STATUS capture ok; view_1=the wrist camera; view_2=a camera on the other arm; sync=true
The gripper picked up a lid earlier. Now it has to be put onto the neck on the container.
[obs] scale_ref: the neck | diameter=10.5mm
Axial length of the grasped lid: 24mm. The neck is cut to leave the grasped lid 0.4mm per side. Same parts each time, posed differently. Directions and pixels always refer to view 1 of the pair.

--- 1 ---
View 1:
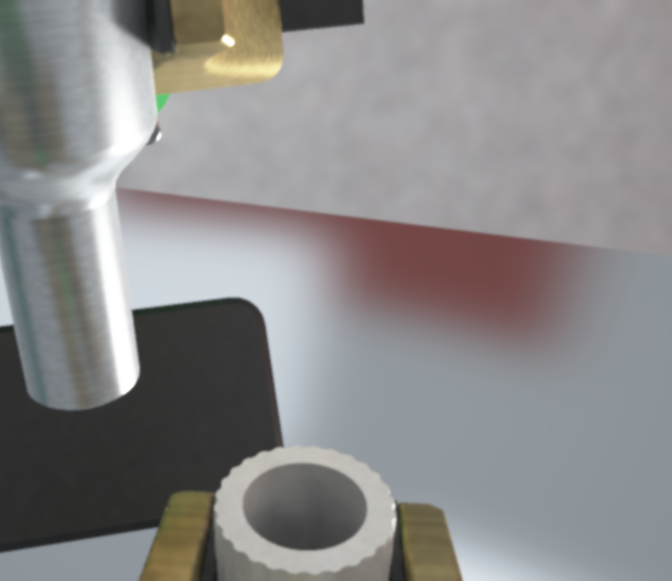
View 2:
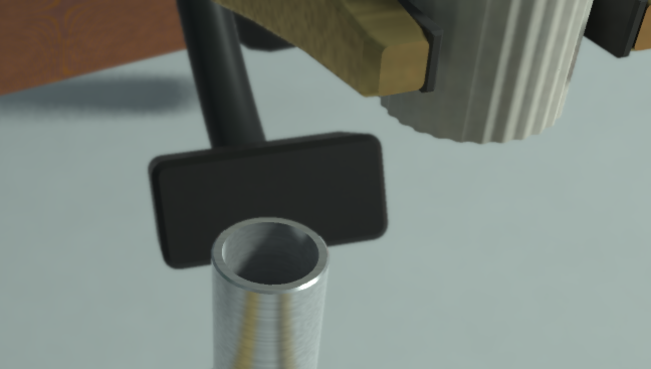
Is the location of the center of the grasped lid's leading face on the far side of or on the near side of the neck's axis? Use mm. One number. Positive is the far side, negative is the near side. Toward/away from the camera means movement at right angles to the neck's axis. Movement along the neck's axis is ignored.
-11

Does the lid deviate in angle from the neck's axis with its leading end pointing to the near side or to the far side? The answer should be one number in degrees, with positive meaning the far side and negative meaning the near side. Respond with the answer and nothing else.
-0.7
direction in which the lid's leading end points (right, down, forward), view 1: [0.01, -0.87, -0.49]

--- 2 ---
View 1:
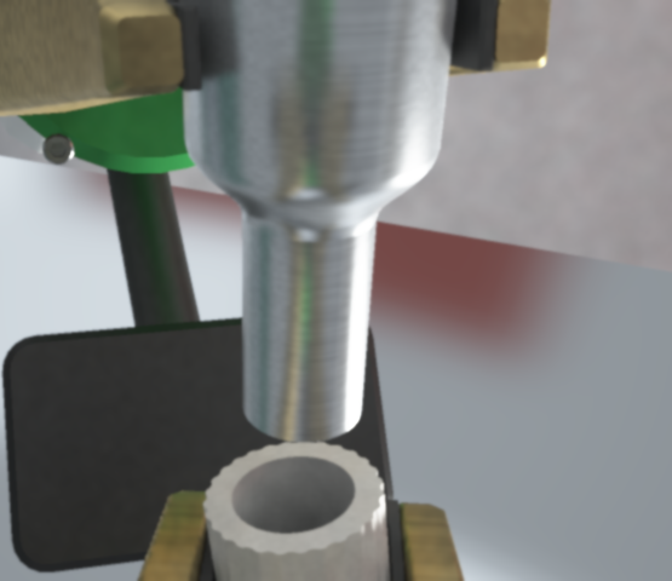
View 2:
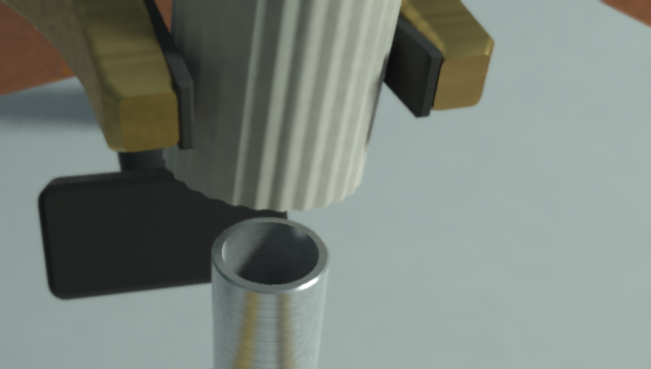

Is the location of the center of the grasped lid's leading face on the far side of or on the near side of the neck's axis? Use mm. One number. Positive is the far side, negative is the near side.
-2

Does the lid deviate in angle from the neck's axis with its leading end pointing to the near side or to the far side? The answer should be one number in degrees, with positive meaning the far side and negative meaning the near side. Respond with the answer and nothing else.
+5.3
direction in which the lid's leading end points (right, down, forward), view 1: [-0.11, -0.91, -0.40]
